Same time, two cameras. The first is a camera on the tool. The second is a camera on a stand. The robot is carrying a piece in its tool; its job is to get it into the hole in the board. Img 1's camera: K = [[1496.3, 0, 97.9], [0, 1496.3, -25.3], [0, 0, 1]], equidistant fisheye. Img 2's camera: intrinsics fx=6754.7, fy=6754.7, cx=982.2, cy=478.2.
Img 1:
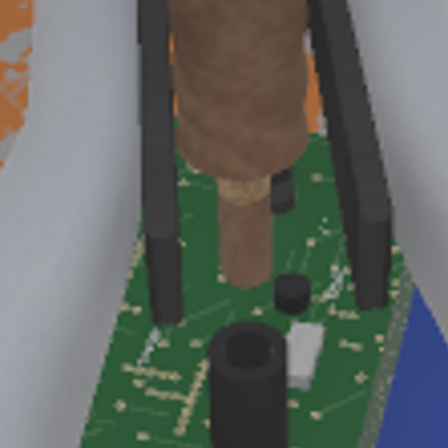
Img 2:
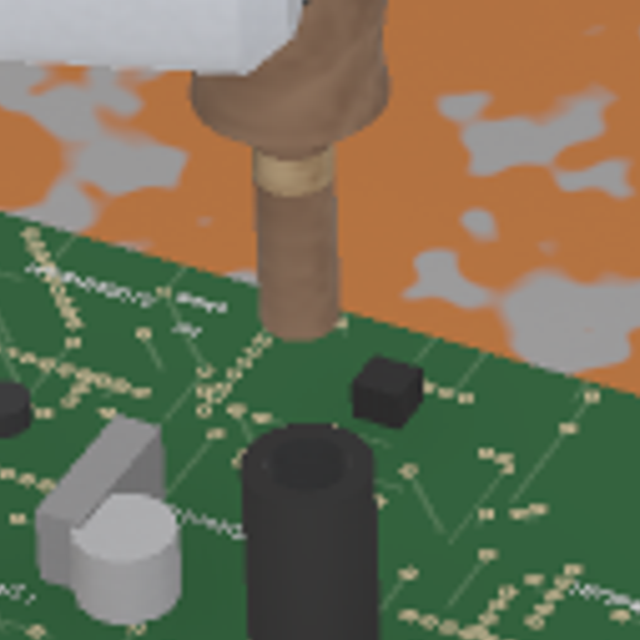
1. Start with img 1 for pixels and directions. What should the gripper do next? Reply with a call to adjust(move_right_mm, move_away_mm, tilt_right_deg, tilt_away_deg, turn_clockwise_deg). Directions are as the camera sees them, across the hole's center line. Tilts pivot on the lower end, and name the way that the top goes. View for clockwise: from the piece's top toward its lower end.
adjust(-0.1, 0.0, 0, 0, 0)
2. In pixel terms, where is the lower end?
(246, 270)
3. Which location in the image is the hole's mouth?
(247, 350)
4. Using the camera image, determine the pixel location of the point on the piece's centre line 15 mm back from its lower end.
(242, 132)
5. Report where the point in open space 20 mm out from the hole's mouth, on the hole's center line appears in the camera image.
(243, 179)
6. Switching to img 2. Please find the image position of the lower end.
(300, 317)
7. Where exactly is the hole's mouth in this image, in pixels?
(307, 464)
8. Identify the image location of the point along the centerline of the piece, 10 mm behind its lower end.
(293, 163)
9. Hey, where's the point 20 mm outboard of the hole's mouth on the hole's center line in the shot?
(295, 162)
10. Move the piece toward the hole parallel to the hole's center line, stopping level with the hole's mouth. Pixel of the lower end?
(306, 464)
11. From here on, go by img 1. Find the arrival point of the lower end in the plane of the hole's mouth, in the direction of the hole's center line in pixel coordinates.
(248, 350)
